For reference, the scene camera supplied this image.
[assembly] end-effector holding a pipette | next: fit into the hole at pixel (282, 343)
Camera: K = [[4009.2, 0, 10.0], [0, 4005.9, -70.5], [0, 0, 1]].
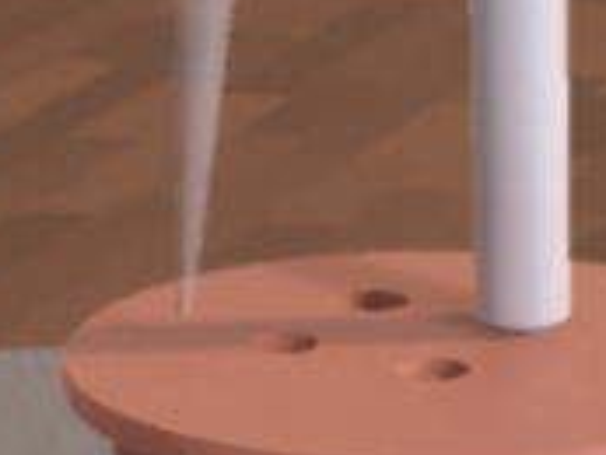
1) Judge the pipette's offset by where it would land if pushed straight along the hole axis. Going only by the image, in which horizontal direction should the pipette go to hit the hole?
Rightward
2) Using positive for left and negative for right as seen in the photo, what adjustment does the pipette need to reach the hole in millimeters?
-9 mm
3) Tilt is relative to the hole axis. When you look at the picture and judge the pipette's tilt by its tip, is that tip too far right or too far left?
The tip is too far left.
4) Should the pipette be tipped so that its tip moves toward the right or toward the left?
Its tip should move toward the right.
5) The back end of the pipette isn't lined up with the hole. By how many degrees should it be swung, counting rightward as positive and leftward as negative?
-5°
